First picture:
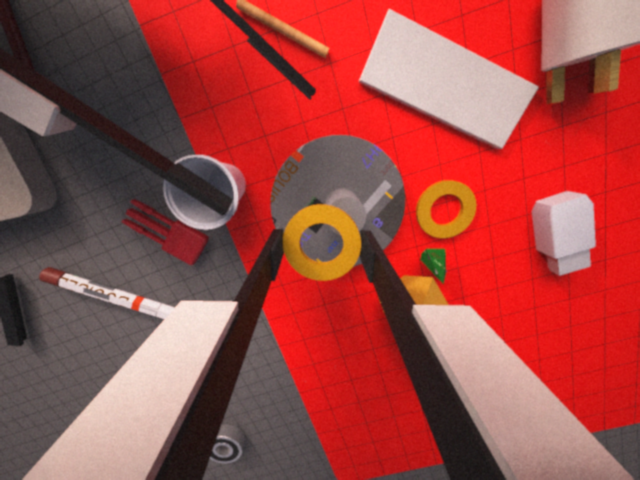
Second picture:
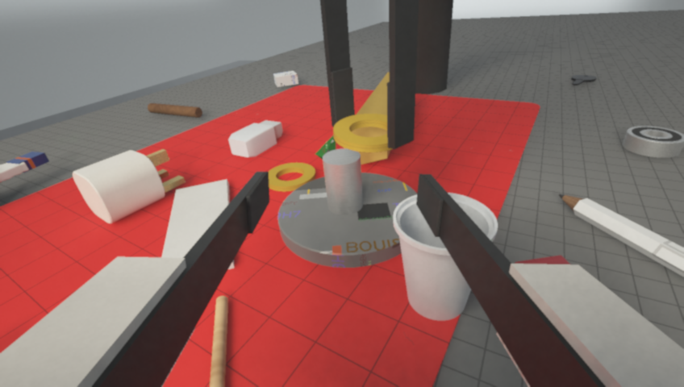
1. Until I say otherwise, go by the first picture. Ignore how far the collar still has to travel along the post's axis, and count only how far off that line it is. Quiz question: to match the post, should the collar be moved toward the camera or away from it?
Toward it
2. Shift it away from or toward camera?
Toward
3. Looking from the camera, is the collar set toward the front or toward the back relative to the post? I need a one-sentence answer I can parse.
It is set toward the back.
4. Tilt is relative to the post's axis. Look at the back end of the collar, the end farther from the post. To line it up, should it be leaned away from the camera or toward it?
Away
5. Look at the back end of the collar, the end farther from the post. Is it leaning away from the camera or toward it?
Toward it
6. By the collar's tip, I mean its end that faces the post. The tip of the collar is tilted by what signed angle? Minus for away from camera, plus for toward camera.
-2°
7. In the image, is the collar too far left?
Yes
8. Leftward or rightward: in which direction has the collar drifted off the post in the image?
Leftward
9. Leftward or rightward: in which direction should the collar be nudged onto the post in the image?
Rightward
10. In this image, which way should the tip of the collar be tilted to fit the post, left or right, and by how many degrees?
Left, 5 degrees
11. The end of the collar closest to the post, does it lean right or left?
It leans right.
